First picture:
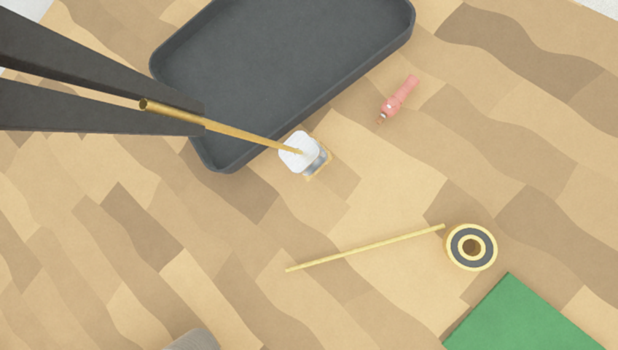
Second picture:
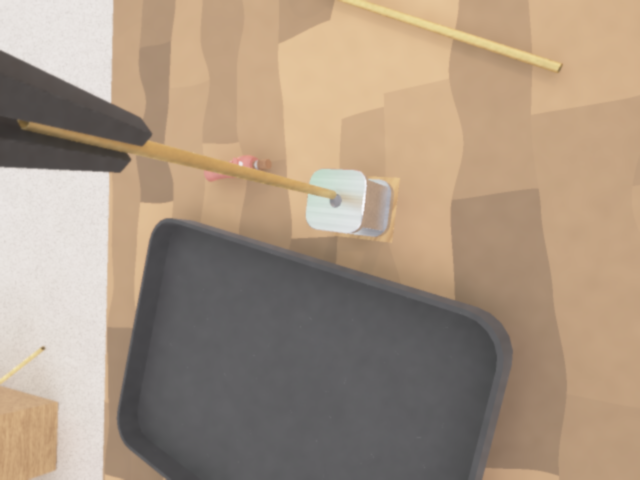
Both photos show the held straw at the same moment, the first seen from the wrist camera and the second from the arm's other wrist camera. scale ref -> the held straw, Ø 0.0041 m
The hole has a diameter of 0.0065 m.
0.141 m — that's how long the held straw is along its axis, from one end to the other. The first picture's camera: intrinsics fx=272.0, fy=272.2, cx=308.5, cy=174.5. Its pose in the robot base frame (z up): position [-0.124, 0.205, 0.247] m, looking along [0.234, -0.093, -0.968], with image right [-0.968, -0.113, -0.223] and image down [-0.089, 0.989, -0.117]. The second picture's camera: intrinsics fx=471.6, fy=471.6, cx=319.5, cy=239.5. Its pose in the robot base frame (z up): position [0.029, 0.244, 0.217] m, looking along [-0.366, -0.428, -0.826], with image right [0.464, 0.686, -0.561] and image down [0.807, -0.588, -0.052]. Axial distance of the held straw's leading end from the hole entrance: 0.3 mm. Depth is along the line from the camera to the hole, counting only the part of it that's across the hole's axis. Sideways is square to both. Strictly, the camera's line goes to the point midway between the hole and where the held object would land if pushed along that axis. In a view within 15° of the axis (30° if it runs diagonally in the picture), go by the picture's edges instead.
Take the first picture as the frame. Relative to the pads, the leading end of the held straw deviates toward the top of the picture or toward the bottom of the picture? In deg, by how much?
Down, 2°
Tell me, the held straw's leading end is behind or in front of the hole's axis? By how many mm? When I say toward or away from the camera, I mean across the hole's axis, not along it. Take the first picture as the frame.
In front, 3.1 mm
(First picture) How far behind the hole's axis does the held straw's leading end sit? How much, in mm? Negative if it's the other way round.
-3.1
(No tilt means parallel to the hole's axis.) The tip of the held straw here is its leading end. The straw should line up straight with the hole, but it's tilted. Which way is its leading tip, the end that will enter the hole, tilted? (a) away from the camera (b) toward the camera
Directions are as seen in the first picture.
b
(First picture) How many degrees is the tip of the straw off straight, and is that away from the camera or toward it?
3°, toward the camera
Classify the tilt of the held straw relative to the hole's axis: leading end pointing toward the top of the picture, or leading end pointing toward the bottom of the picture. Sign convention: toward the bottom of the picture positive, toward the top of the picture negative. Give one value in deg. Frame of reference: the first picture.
-3
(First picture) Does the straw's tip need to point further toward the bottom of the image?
Yes
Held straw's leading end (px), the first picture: (300, 152)
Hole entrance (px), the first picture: (297, 151)
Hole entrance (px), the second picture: (335, 200)
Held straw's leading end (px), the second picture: (332, 194)
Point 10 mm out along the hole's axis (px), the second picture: (324, 198)
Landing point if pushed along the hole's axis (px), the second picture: (332, 194)
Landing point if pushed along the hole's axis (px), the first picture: (300, 152)
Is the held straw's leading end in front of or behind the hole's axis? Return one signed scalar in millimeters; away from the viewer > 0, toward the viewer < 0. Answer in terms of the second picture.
2.3
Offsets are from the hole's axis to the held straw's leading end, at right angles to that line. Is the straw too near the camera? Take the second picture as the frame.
No
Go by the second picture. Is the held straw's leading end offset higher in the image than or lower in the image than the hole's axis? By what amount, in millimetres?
Higher, 2.3 mm
